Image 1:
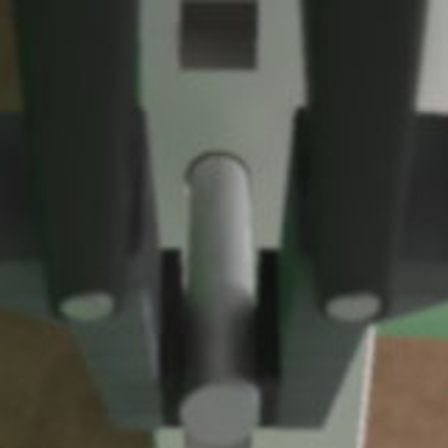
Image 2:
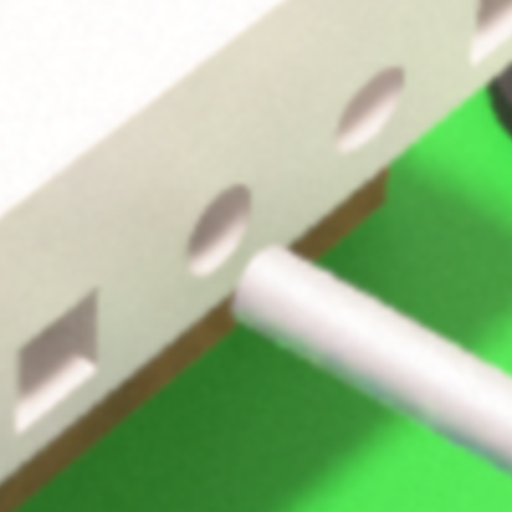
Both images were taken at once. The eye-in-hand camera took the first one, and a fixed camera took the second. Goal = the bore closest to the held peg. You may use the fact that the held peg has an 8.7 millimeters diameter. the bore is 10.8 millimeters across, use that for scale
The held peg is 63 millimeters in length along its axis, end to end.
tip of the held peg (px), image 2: (258, 283)
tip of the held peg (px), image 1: (218, 180)
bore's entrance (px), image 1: (217, 180)
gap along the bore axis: 8.2 mm
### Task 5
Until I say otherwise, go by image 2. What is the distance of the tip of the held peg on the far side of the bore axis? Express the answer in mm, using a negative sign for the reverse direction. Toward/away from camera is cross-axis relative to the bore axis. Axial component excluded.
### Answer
-2.4
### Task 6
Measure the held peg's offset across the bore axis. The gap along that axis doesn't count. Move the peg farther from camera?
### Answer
Yes
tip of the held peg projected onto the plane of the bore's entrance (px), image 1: (218, 161)
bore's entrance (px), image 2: (219, 229)
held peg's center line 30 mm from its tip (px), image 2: (499, 420)
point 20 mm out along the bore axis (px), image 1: (217, 230)
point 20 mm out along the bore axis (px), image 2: (369, 321)
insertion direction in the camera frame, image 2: [-0.73, -0.44, 0.53]
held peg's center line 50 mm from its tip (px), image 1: (219, 352)
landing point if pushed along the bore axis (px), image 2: (197, 245)
